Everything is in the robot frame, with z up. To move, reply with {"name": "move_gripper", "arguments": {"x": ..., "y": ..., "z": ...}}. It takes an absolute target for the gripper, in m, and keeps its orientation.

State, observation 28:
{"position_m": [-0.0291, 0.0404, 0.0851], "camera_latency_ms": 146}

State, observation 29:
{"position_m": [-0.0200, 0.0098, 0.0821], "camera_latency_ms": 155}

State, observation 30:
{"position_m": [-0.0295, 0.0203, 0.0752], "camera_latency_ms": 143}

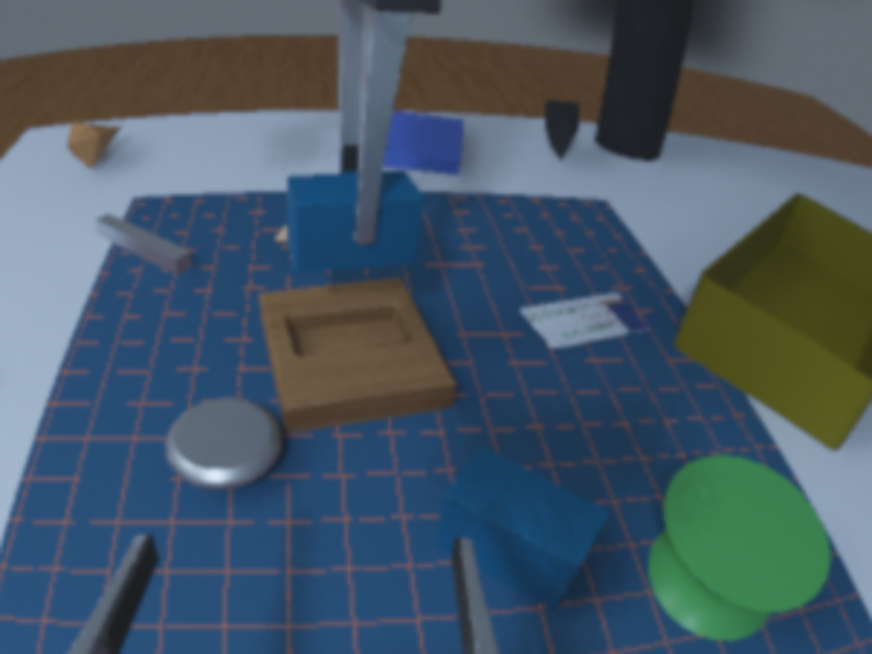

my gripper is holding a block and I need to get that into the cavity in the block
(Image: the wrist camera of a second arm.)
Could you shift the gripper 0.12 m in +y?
{"name": "move_gripper", "arguments": {"x": -0.0295, "y": 0.1403, "z": 0.0752}}

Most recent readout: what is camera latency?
143 ms
